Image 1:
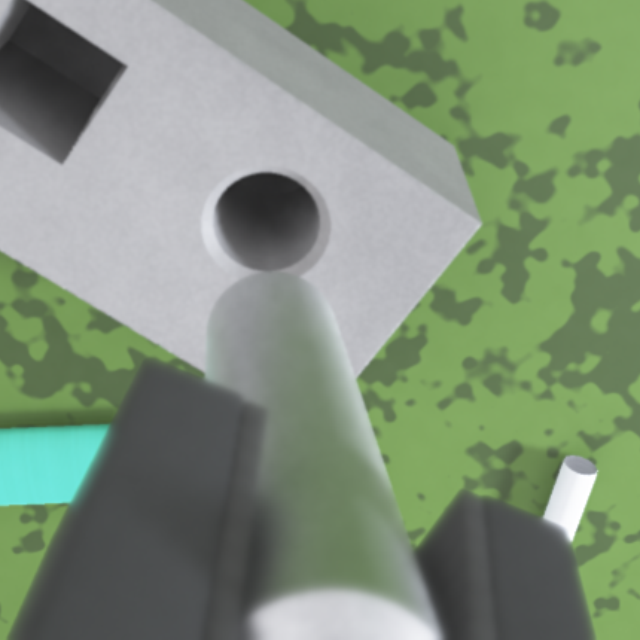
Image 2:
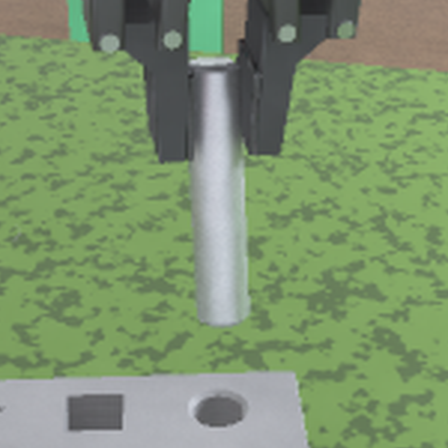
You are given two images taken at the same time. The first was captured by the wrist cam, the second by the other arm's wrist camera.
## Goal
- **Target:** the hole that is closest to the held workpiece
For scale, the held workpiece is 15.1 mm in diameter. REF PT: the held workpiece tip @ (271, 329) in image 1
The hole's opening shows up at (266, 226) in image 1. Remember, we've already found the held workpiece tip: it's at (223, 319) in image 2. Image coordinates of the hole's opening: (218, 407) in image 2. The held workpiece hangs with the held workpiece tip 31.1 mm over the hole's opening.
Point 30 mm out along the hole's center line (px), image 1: (257, 323)
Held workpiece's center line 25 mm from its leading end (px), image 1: (282, 407)
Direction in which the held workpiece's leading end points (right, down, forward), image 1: [-0.09, -0.20, 0.97]
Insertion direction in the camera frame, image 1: [-0.02, -0.37, 0.93]
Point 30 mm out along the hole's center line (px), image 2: (218, 324)
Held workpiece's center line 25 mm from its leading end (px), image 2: (219, 237)
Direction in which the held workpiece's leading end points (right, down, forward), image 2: [0.03, 0.94, 0.35]
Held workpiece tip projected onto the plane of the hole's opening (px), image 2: (222, 406)
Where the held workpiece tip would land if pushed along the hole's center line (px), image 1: (277, 227)
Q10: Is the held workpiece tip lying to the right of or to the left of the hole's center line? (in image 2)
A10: Right
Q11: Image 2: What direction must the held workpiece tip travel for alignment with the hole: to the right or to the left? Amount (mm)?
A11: 1.4 mm left
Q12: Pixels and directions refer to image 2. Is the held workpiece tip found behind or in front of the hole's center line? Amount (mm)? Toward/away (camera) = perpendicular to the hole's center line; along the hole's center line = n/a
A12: 0.8 mm behind
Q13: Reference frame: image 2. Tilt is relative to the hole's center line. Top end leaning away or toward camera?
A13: away
